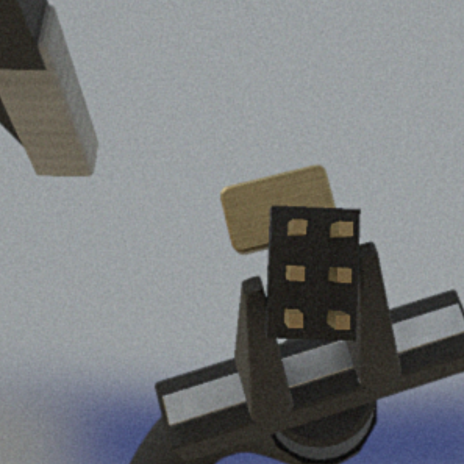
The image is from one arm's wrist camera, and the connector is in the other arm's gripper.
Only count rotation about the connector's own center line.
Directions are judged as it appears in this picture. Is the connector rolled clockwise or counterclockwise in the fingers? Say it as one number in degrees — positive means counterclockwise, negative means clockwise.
-19.0
